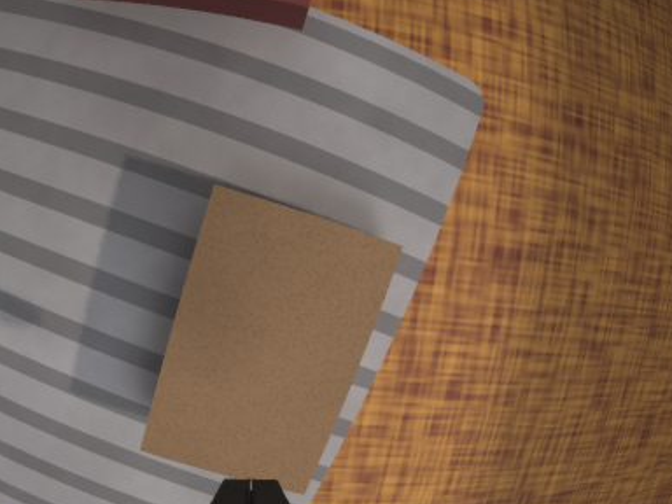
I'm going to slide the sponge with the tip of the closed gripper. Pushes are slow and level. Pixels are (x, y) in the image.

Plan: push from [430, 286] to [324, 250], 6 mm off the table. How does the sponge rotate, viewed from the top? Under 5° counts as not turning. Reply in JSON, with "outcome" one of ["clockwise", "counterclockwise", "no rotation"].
{"outcome": "counterclockwise"}
